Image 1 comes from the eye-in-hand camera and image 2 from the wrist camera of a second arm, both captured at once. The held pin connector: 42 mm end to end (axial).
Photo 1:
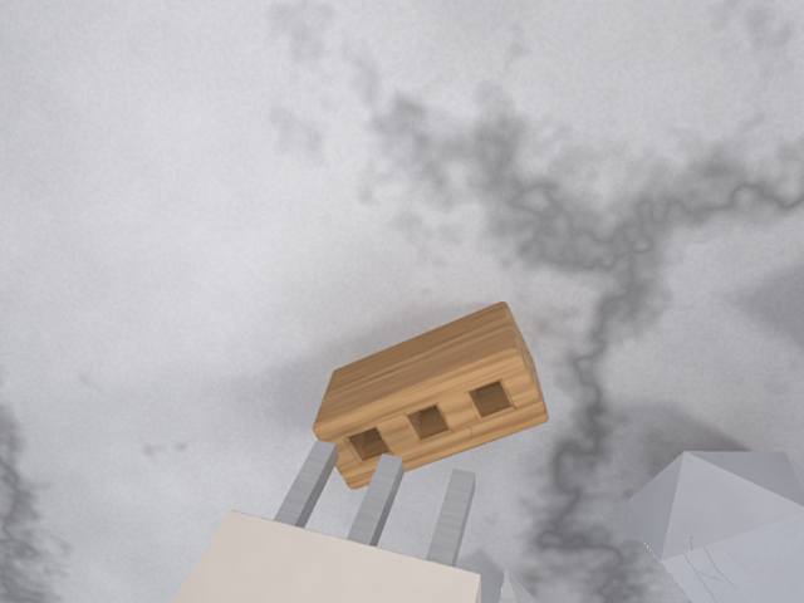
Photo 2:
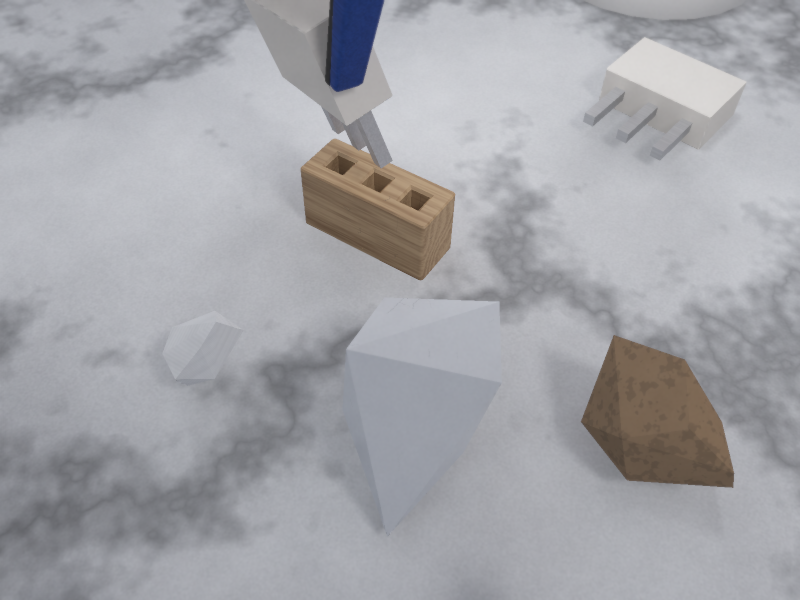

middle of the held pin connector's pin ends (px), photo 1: [393, 462]
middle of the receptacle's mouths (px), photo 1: [427, 424]
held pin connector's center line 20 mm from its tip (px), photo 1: [348, 576]
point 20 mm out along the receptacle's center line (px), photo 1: [423, 504]
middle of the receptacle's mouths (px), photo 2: [376, 180]
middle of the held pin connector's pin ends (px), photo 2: [361, 144]
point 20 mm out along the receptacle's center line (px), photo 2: [376, 119]
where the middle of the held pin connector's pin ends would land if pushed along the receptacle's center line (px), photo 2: [361, 170]
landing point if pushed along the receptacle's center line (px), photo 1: [398, 431]

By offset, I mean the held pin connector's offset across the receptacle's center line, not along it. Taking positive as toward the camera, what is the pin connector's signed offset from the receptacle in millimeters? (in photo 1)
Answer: -2 mm

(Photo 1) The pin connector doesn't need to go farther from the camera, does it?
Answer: No, it doesn't.

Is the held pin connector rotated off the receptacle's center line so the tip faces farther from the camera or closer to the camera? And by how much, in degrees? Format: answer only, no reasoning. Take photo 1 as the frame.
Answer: closer, 16 degrees

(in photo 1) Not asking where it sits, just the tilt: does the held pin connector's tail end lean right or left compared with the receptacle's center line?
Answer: left

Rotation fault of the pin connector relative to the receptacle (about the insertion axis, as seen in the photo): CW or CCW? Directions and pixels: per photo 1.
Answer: CW

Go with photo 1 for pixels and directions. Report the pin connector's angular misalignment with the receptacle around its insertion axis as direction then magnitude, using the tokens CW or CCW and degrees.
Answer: CW 24

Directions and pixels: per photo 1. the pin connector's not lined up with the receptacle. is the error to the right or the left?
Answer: to the left

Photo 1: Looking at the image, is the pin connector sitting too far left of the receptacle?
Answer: Yes

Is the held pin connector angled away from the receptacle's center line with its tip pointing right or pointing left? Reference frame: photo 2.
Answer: right
